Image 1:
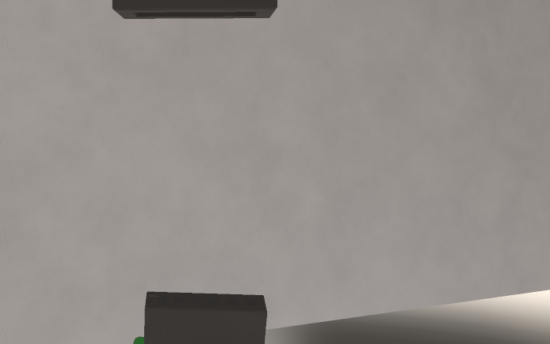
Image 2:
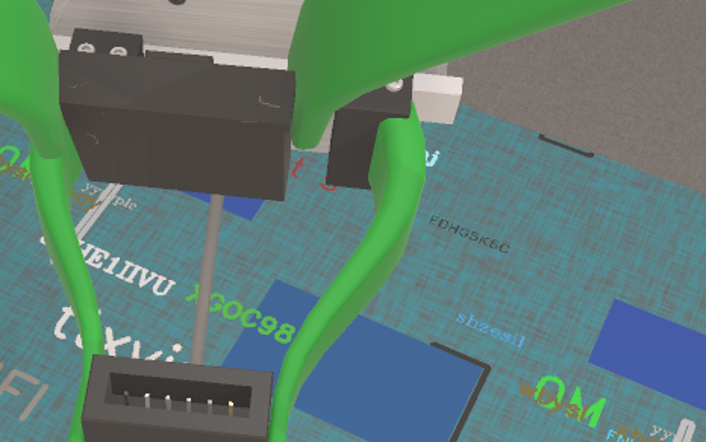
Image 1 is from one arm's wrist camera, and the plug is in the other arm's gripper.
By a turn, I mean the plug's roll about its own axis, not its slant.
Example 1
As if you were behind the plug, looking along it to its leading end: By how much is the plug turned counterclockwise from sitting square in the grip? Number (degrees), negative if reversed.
-11
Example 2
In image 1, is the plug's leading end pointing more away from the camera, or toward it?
Toward
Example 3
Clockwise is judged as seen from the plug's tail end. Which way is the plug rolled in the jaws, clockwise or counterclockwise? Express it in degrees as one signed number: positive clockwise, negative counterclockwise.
11
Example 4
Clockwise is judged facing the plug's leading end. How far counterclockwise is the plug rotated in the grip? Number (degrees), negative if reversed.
11
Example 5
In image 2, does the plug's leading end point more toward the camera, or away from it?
Away
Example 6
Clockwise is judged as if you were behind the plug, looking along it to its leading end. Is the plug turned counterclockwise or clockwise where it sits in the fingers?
Clockwise
